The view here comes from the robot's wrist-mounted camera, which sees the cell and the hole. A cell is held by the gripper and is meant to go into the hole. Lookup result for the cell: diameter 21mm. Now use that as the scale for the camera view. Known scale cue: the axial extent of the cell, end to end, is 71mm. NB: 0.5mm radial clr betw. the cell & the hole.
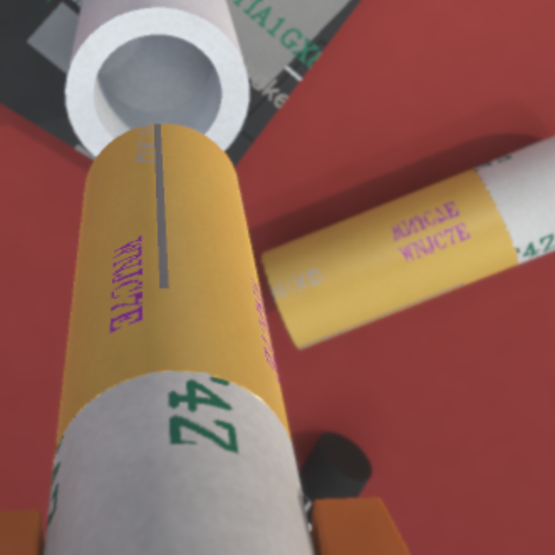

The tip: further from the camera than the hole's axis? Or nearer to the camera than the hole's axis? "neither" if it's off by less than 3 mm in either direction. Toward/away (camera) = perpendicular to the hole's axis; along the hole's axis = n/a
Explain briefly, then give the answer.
Tip at (161, 193), hole at (157, 95)
Gap along the axis ≈ 33.4 mm
Pushed straight in, it lands at (157, 96)
Its miss has a component of 1.6 px further from the camera
Scale that way ≈ 5.48 px/mm
Offset = 1.6 / 5.48 = 0.3 mm
=> neither

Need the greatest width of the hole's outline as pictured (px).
129

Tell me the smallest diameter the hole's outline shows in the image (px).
119

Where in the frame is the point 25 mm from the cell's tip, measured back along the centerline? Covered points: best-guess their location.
(166, 304)

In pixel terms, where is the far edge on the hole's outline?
(160, 154)

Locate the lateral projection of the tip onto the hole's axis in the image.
(161, 191)
